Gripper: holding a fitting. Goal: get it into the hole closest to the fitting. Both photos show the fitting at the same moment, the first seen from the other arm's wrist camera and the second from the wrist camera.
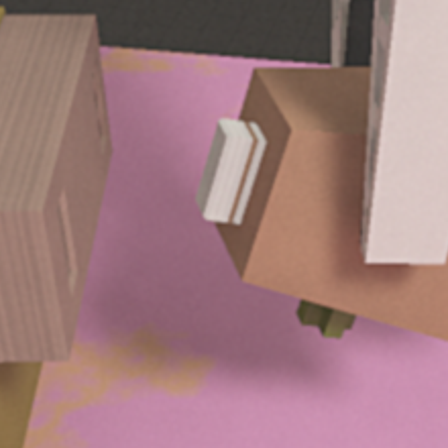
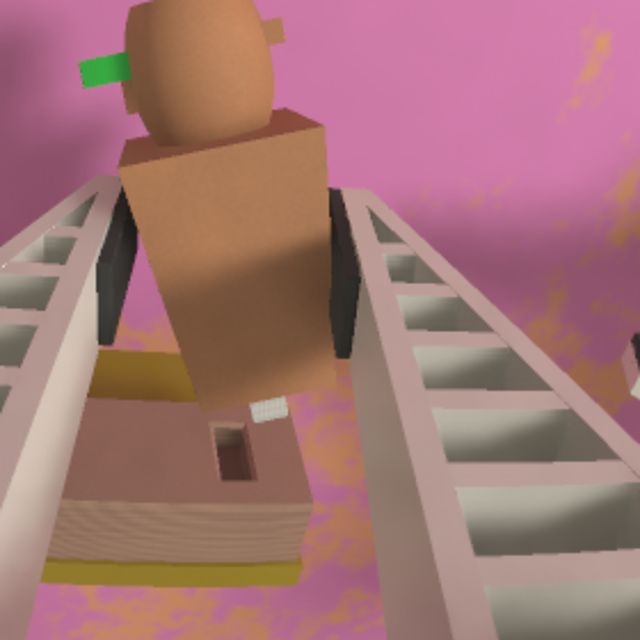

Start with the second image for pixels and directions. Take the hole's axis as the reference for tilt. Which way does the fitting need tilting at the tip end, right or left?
Left
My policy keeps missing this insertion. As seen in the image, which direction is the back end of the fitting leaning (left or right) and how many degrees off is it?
Left, 21.2 degrees
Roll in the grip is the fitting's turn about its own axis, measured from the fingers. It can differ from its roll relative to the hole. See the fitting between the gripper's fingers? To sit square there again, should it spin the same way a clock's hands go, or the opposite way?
It should spin the same way as a clock's hands, by 5.5°.
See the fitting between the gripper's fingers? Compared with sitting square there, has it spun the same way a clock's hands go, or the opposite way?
It has spun the opposite way to a clock's hands, by 5.5°.
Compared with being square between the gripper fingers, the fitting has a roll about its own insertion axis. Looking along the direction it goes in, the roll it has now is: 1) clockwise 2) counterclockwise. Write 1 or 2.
2
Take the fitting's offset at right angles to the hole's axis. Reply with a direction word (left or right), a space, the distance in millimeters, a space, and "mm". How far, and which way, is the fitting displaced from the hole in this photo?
right 4.3 mm
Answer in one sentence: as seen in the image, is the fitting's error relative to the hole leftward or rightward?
Its error is rightward.
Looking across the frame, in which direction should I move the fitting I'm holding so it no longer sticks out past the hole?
To the left.
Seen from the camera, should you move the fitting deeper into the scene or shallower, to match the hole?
Deeper
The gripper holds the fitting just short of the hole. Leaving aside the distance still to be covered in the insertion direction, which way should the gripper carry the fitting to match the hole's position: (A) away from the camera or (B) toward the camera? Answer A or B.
A
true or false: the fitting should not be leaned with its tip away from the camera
false
